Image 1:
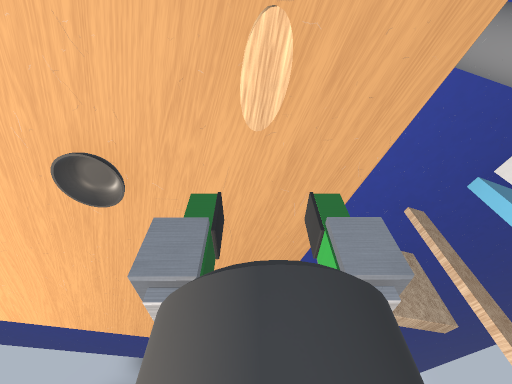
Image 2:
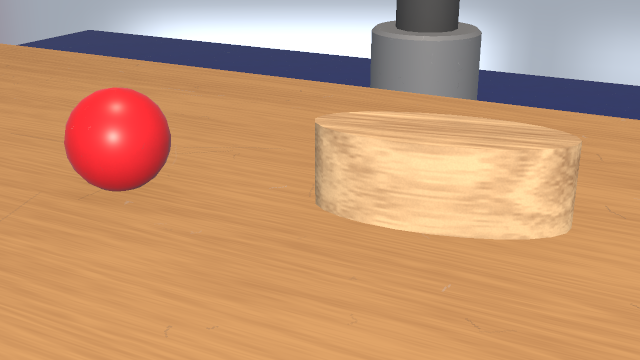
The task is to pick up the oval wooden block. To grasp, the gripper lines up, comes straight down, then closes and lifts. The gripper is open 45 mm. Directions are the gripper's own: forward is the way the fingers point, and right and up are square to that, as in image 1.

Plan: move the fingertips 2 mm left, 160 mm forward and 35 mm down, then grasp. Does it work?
No.

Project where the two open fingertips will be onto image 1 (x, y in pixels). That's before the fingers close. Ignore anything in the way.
(237, 133) and (276, 133)

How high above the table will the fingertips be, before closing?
19 mm

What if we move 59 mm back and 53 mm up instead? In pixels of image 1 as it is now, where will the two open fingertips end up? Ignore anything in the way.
(174, 212) and (392, 211)

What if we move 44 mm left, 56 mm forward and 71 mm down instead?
(186, 221) and (236, 221)

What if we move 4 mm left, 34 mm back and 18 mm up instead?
(199, 232) and (319, 232)

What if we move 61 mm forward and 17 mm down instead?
(231, 169) and (289, 169)

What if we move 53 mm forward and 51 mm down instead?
(233, 207) and (287, 207)

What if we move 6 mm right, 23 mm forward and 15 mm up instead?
(235, 160) and (314, 160)

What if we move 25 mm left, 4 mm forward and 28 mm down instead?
(187, 235) and (260, 235)

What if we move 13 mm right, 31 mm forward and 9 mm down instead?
(248, 184) and (315, 184)
